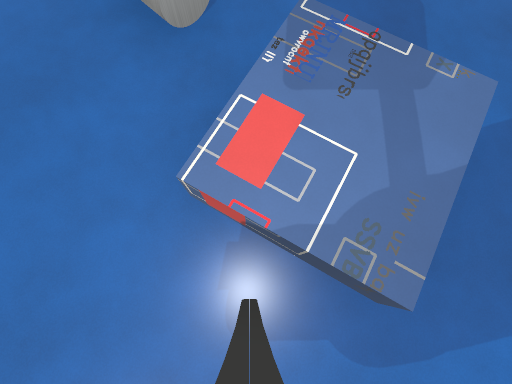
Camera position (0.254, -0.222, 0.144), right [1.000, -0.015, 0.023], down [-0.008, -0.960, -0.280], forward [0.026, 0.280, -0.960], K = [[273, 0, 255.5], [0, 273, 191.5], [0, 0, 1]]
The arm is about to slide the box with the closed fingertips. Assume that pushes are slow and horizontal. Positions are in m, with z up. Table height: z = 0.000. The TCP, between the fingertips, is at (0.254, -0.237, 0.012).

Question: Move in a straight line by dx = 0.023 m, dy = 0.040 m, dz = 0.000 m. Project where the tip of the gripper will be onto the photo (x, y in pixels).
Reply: (296, 219)

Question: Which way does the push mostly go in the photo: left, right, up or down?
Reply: up

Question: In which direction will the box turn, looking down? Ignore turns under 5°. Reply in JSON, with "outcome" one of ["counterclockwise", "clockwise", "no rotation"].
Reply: {"outcome": "no rotation"}

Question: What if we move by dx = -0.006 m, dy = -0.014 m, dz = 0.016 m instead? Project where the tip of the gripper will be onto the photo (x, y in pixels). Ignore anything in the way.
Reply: (234, 353)

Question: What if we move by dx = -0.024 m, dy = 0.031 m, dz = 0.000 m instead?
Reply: (198, 238)

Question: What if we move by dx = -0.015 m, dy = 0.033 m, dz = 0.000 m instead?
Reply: (217, 234)
